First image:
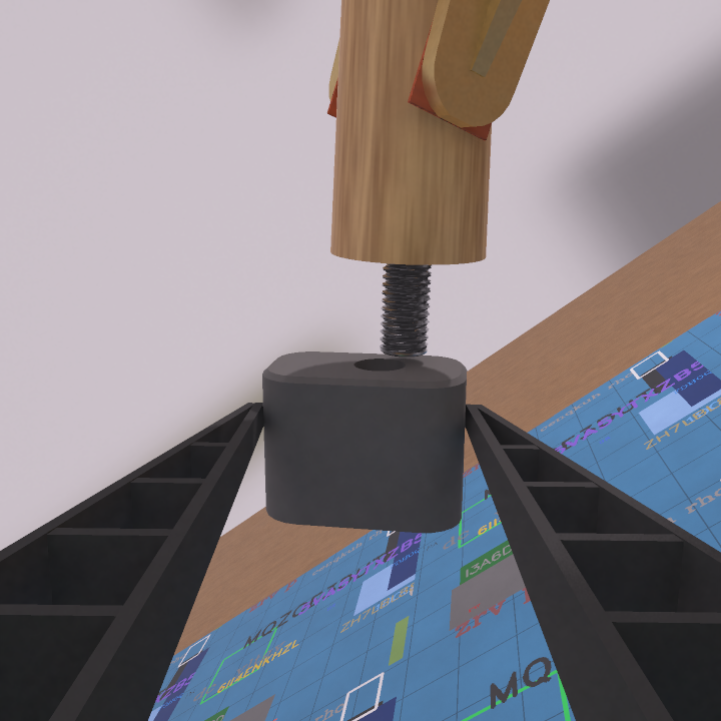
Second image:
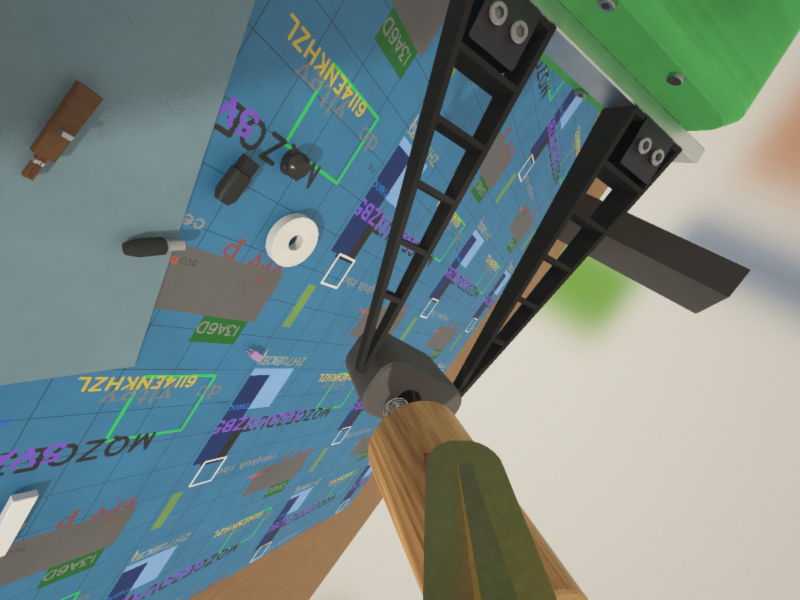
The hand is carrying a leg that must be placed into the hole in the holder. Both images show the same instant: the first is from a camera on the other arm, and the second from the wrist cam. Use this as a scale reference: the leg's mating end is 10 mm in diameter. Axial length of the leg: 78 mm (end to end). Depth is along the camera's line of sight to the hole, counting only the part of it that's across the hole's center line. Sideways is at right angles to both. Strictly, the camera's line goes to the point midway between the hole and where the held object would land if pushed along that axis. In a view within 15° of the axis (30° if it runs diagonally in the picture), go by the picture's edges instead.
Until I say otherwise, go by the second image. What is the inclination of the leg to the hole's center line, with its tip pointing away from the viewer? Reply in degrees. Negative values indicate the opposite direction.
2
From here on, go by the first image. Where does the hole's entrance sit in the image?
(379, 364)
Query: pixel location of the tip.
(403, 351)
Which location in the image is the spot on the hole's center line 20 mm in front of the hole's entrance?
(380, 265)
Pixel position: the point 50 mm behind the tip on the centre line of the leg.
(414, 92)
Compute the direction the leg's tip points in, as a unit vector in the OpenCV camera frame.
[-0.03, 0.97, 0.26]
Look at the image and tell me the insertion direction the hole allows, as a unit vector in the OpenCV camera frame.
[0.00, 0.97, 0.23]
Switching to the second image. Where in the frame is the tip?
(395, 408)
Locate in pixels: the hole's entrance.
(408, 402)
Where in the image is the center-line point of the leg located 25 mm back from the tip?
(421, 454)
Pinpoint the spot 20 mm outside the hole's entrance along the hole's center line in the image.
(429, 437)
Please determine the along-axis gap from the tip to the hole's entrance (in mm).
2.1 mm
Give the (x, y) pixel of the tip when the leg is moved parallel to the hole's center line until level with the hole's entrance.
(393, 405)
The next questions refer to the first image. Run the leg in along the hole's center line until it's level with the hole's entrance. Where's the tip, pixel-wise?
(403, 361)
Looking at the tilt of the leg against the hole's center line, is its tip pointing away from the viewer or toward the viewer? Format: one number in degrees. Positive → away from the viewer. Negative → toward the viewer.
1
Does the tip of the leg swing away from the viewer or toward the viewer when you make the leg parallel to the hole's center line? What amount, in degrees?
Toward, 1 deg
